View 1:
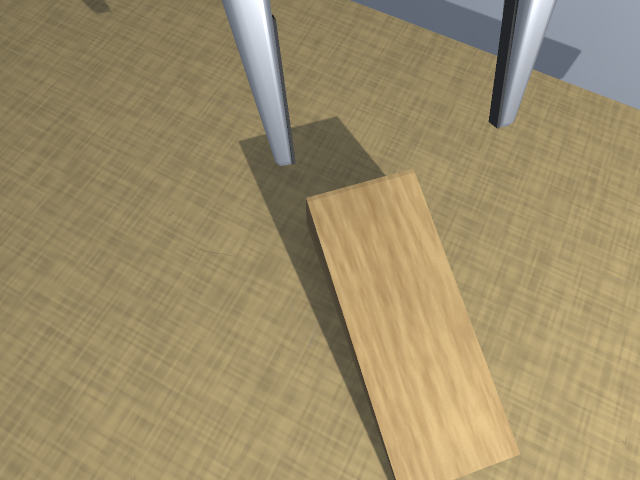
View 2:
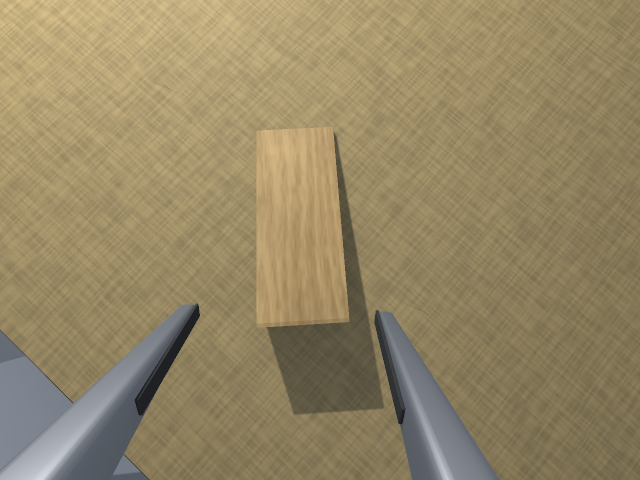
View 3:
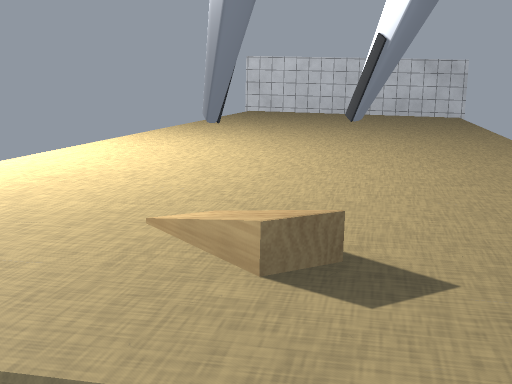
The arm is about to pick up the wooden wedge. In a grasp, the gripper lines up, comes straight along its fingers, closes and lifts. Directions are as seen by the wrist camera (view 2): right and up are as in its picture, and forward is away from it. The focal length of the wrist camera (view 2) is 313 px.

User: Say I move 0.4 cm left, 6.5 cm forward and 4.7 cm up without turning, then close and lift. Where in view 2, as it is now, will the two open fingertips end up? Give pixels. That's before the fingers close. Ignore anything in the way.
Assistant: (236, 202) and (348, 207)

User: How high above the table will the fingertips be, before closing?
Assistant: 0.5 cm

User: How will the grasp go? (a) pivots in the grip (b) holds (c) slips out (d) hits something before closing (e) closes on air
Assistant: b

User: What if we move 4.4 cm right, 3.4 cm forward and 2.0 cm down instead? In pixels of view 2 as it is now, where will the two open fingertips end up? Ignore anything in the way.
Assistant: (318, 336) and (454, 341)

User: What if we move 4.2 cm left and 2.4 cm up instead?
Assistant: (86, 244) and (262, 250)
